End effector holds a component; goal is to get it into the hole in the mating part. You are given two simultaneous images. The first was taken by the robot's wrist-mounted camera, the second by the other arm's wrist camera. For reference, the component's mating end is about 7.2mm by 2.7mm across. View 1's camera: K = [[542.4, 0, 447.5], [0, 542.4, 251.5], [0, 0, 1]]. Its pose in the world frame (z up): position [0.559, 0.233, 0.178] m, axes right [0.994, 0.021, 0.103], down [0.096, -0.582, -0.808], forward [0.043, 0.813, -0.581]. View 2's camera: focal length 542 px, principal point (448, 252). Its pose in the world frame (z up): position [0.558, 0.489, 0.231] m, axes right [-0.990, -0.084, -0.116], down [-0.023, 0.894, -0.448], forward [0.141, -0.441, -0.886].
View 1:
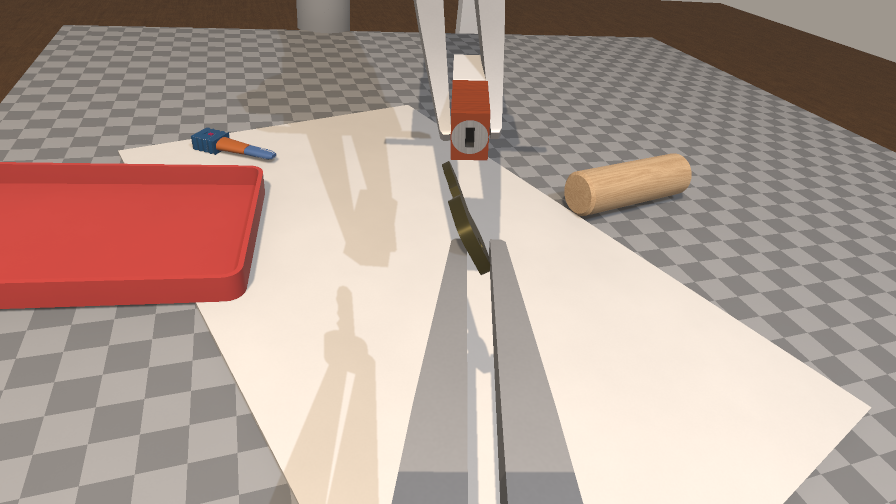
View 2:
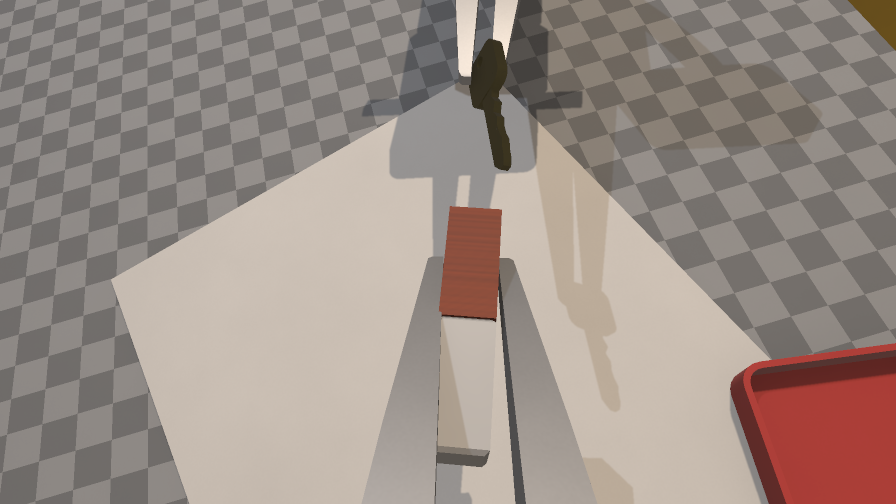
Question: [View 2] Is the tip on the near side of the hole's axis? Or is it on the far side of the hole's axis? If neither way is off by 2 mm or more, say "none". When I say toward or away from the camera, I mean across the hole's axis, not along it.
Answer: none

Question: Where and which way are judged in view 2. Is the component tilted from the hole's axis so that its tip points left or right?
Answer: right

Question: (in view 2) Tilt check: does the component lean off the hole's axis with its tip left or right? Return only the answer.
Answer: right

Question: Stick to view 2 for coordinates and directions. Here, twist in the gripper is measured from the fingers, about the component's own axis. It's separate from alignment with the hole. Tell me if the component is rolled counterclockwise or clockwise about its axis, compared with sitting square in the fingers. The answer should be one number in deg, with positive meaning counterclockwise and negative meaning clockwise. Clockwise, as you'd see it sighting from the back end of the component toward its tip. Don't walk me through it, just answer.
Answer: +24

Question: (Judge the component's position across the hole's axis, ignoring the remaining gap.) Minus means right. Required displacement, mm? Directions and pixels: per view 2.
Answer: 7.7 mm

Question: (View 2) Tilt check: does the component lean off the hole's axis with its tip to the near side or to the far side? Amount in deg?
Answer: 0°

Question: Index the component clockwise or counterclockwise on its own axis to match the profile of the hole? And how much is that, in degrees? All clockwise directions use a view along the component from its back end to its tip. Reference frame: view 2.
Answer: clockwise, 24°
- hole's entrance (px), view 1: (469, 137)
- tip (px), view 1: (446, 165)
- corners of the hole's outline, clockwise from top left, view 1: (465, 127), (474, 127), (474, 147), (464, 147)
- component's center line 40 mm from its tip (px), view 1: (471, 237)
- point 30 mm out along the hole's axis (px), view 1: (470, 180)
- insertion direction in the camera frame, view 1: [0.03, -0.62, 0.78]
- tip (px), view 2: (505, 168)
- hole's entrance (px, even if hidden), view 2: (475, 226)
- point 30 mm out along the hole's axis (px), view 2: (481, 143)
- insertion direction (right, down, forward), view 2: [-0.09, 0.87, -0.48]
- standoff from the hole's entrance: 20.7 mm
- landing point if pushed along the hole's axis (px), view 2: (502, 227)
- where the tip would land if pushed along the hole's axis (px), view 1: (448, 136)

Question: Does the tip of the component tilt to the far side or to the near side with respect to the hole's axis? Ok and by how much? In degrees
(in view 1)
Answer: 0°

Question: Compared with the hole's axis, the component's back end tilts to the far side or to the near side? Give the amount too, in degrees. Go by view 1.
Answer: 0°
